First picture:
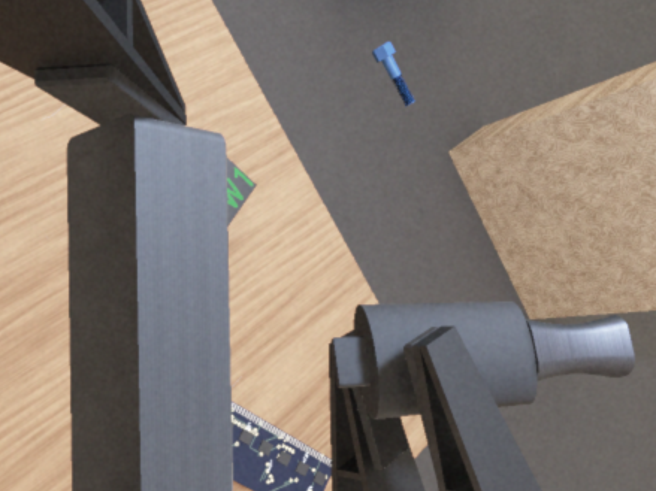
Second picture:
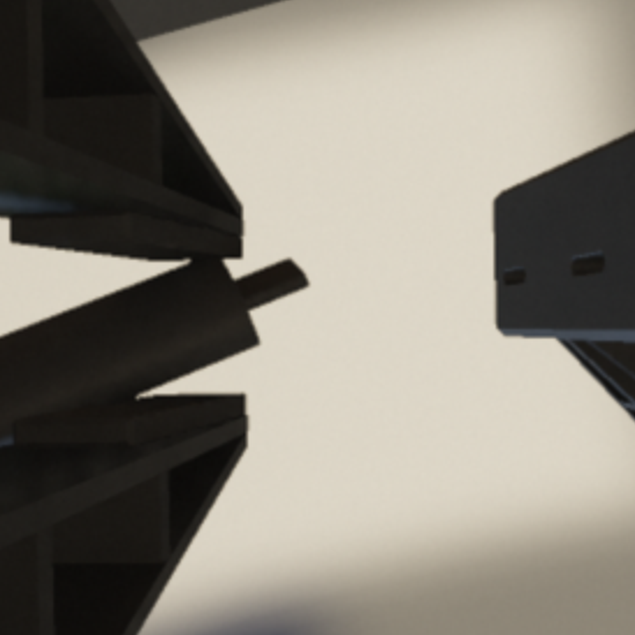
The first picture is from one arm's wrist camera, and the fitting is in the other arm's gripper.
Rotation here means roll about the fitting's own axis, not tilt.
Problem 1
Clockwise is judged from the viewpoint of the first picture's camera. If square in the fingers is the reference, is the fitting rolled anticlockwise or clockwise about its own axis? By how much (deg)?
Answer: 15° anticlockwise
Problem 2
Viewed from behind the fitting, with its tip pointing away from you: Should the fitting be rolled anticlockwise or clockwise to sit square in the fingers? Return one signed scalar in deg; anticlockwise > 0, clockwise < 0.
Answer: 15
